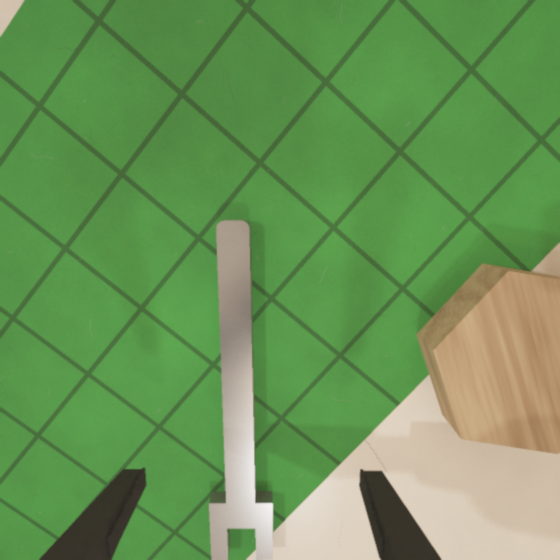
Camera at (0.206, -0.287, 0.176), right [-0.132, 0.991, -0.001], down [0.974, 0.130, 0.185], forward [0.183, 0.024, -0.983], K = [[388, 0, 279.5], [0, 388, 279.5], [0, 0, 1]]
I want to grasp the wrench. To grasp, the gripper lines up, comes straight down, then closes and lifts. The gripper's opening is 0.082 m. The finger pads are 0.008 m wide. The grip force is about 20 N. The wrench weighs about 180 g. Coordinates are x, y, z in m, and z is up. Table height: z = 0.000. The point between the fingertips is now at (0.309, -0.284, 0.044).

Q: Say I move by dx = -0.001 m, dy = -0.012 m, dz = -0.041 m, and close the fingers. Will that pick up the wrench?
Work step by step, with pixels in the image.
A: Open fingertips: (151, 413) and (319, 414)
Their height above the table: 0.003 m
Way in: clear.
The fingers overlap it by 0.006 m from their tips.
Width at the pads: 0.013 m
Once gripped, the pads press on it head-on.
Weight: about 180 g
Center of mass: (239, 415), 0.000 m horizontally from the middle of where it's gripped
The pads can hold that.
Answer: Yes

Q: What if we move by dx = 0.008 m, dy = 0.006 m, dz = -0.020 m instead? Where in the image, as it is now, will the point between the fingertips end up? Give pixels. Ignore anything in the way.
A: (268, 462)

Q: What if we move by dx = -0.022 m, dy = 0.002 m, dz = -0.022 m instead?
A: (267, 396)

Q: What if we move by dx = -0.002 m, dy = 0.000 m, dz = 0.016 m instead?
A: (250, 503)

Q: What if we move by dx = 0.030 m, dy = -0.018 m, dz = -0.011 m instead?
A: (203, 517)
